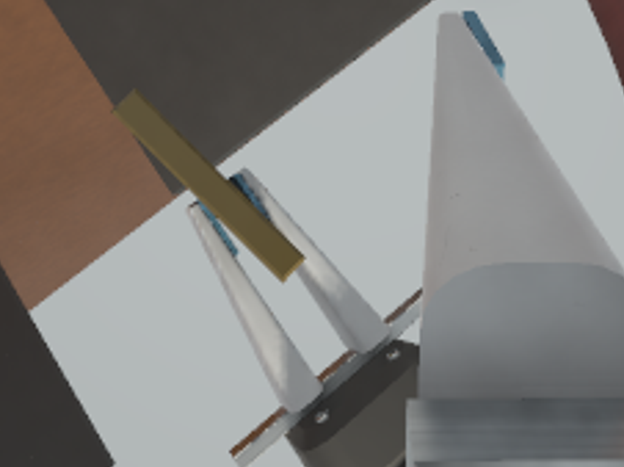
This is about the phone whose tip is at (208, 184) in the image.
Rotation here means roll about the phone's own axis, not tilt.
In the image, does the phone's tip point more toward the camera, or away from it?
Toward
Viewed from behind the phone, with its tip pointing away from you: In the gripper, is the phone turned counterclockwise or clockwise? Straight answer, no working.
Clockwise
